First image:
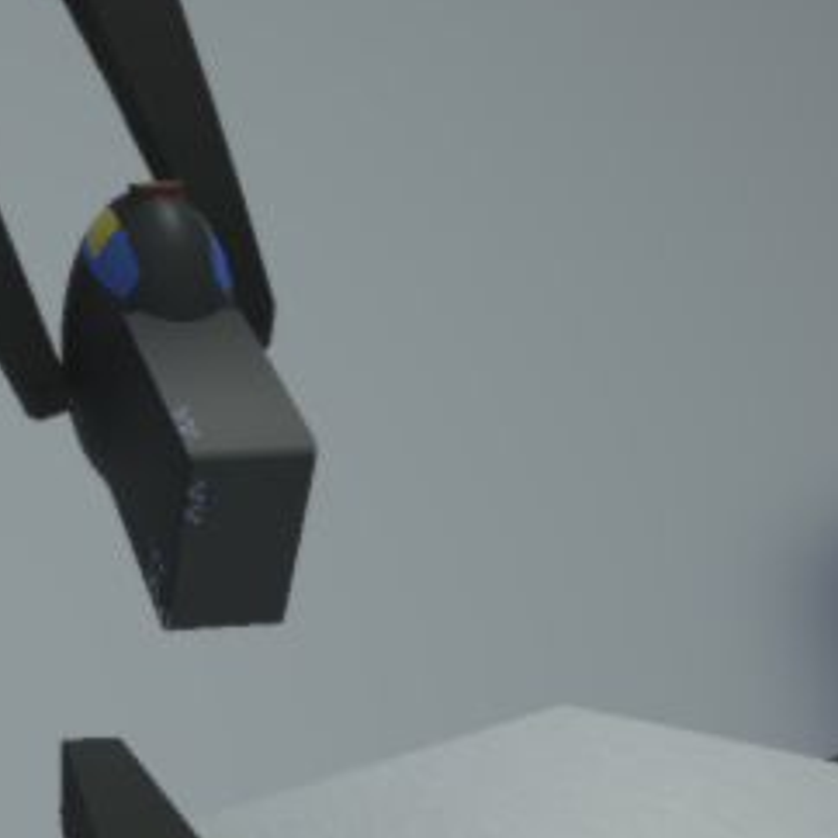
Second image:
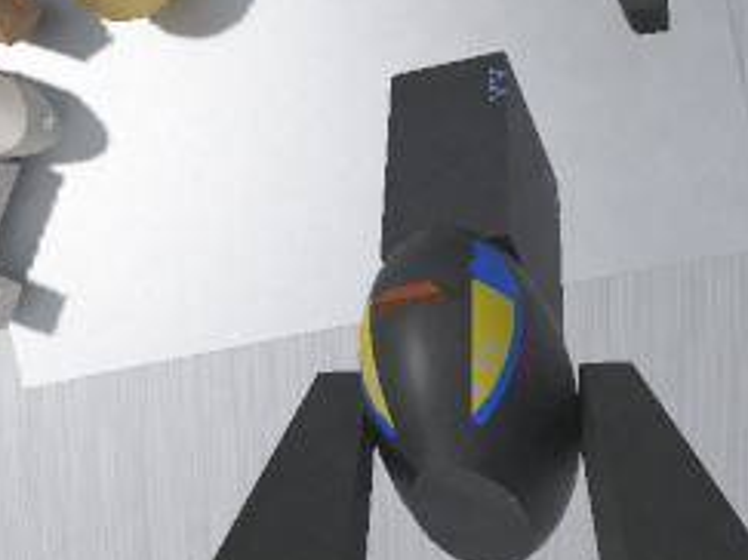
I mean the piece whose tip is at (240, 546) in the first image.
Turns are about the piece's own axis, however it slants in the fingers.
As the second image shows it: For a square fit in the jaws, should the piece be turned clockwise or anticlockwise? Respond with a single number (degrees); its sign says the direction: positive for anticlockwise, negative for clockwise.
-16
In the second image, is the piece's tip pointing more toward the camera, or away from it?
Away
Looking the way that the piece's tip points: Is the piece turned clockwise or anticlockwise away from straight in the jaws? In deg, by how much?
16° anticlockwise
